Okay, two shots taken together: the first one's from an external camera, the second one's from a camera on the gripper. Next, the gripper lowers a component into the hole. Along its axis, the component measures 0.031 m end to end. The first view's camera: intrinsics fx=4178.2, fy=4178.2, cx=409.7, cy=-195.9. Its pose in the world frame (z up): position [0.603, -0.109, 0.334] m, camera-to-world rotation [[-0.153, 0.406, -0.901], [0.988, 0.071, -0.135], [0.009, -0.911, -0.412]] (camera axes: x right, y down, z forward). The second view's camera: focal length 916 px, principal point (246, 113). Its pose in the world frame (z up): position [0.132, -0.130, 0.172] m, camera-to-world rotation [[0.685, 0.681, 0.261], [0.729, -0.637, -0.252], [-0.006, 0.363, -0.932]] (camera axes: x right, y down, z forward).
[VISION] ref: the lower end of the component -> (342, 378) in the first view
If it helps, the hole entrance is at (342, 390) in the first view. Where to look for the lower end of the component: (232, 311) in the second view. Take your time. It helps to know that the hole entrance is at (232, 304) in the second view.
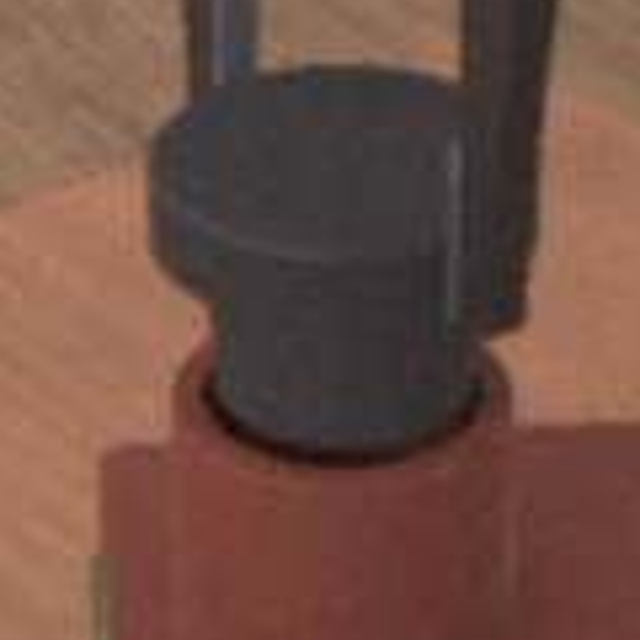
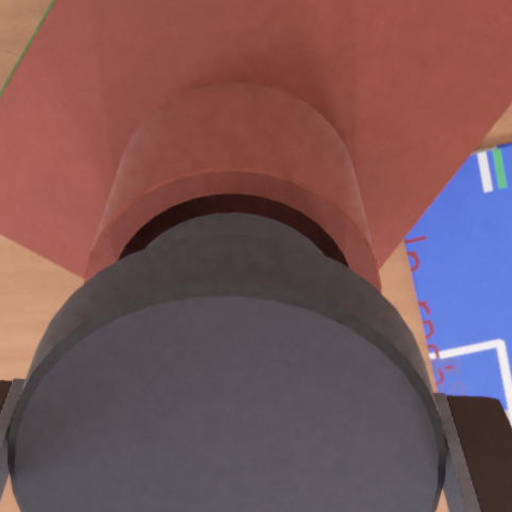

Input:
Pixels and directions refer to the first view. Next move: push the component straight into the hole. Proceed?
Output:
Yes. It's lined up and straight, so slide it straight in.
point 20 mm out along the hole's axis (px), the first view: (343, 245)
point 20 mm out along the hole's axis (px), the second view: (228, 399)
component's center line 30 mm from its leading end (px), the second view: (226, 472)
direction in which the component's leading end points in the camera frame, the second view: [0.01, -0.36, 0.93]
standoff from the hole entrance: 1.8 mm
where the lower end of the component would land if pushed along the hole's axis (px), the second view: (232, 304)
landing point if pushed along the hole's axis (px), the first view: (342, 391)
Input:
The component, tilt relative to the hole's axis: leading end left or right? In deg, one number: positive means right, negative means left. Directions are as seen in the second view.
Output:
0.0
